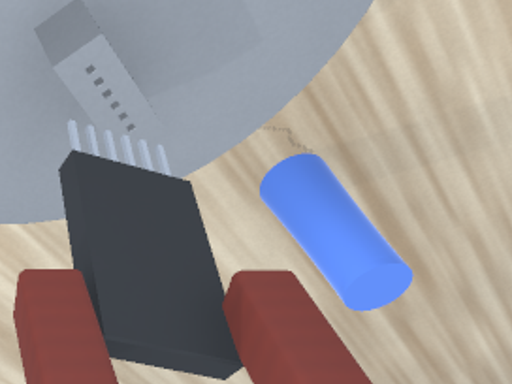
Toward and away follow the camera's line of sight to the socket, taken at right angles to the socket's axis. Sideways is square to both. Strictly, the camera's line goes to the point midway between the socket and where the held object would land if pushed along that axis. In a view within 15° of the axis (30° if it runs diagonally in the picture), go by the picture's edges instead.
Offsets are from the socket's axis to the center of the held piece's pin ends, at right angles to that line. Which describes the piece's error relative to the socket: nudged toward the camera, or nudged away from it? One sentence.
It's nudged toward the camera.

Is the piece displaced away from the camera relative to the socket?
No

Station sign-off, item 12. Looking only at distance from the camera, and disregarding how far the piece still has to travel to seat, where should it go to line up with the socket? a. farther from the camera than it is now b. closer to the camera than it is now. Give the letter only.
a

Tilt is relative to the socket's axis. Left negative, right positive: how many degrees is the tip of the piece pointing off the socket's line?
10.4°

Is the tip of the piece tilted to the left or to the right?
The tip is tilted to the right.

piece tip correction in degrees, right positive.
-10.4

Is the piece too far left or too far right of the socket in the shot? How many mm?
Left, 1.8 mm

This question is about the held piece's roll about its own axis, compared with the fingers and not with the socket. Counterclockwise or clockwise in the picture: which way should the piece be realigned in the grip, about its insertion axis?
counterclockwise

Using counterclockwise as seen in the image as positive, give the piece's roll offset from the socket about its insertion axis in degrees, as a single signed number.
34.0

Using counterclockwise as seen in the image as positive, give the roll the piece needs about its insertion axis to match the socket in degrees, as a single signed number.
-34.0

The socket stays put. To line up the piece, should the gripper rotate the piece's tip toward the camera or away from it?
Rotate the tip 3.7° away from the camera.

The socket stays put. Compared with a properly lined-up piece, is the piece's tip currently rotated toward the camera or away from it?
The tip is rotated 3.7° toward the camera.
